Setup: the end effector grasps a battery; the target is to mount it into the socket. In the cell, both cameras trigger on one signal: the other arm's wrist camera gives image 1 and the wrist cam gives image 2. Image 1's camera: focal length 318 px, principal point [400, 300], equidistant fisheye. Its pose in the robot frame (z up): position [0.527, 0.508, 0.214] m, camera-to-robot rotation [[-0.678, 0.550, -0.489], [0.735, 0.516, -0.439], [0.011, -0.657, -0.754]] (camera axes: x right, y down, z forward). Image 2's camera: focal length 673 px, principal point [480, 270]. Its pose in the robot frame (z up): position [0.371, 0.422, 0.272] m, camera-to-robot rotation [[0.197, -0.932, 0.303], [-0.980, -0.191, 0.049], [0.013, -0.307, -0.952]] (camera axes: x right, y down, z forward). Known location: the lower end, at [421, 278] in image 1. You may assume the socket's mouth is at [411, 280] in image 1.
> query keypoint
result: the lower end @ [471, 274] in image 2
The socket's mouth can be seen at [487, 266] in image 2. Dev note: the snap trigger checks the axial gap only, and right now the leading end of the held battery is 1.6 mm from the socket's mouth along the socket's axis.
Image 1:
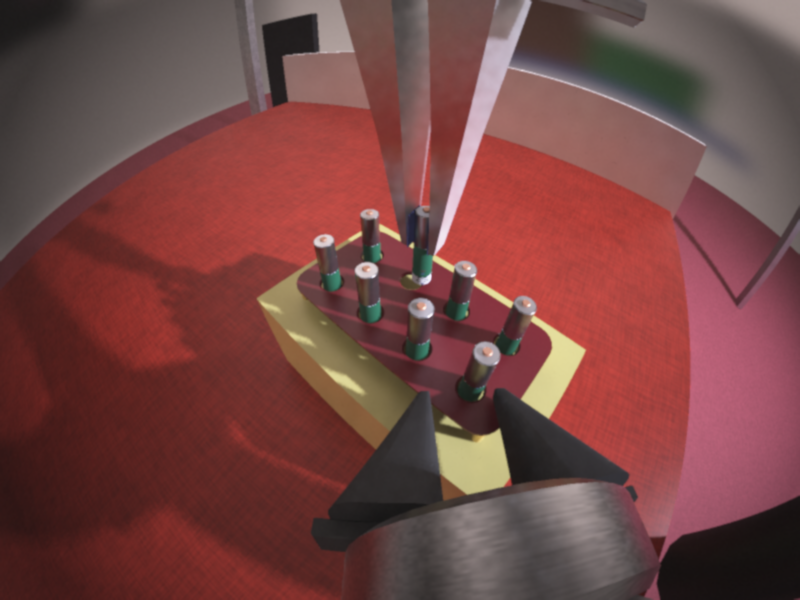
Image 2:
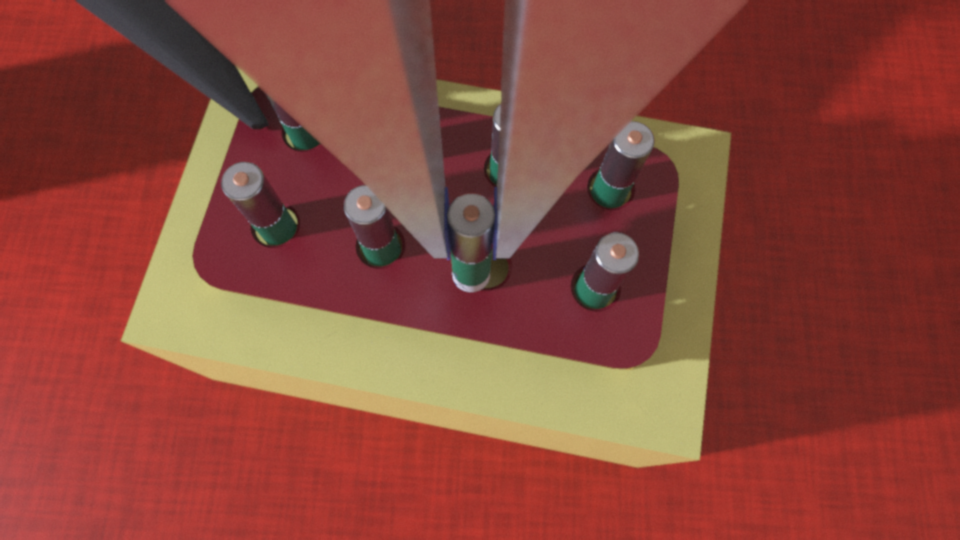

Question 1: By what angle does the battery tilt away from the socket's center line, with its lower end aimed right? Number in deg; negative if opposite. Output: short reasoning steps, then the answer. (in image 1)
Lower end at [421, 278]
30 mm back along its center line: [424, 235]
If it were straight, that would be at [424, 235]
The difference has a component of 0.0 px left
At about 2.04 px/mm, that's 0.0 / 2.04 = 0.0 mm
Its top leans asin(0.0 / 30) = 0° that way
=> 0

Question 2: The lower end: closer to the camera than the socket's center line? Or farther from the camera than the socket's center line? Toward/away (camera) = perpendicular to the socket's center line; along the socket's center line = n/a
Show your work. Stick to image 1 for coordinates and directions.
Image 1: lower end at [421, 278], socket at [411, 280]
Image 2: lower end at [471, 274], socket at [487, 266]
Let g be the gap along the axis, d the offset away from image 1's camera, and s the offset to the right in image 1
s ≈ 5.5 mm
In image 1 it looks 1.5 mm out along the axis: 0.7 g + 0.71 d - 0.02 s = 1.5
In image 2 it looks -2.7 mm out along the axis: 0.31 g - 0.82 d - 0.49 s = -2.7
Solving: g = 1.7 mm, d = 0.6 mm
=> farther

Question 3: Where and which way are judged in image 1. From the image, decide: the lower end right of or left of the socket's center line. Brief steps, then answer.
Lower end at [421, 278], socket at [411, 280]
Gap along the axis ≈ 1.6 mm
Pushed straight in, it lands at [420, 280]
Its miss has a component of 9.8 px right
Scale that way ≈ 1.79 px/mm
Offset = 9.8 / 1.79 = 5.5 mm
=> right

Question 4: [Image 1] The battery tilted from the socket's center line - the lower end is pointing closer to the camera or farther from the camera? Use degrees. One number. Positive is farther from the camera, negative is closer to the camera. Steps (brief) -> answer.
Lower end at [421, 278]
30 mm back along its center line: [424, 235]
If it were straight, that would be at [424, 235]
The difference has a component of 0.0 px farther from the camera
At about 1.22 px/mm, that's 0.0 / 1.22 = 0.0 mm
Its top leans asin(0.0 / 30) = 0° that way
=> 0
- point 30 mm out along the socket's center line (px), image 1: [413, 237]
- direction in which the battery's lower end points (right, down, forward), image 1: [-0.01, 0.66, 0.75]
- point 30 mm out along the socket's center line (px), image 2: [490, 227]
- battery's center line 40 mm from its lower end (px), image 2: [471, 221]
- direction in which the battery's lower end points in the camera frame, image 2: [-0.01, 0.31, 0.95]
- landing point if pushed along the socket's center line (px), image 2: [471, 276]

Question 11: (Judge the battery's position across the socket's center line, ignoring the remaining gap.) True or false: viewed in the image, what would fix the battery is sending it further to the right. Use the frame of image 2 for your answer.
True

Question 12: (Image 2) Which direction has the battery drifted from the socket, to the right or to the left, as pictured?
It has drifted to the left.
